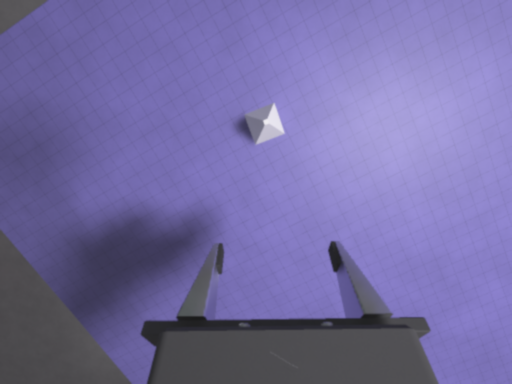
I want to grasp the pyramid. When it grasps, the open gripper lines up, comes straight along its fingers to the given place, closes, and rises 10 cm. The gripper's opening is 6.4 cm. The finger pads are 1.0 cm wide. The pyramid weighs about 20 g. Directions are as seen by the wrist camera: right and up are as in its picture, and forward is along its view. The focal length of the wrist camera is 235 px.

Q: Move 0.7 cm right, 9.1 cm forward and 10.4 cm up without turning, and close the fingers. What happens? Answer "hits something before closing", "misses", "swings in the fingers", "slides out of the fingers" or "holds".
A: holds
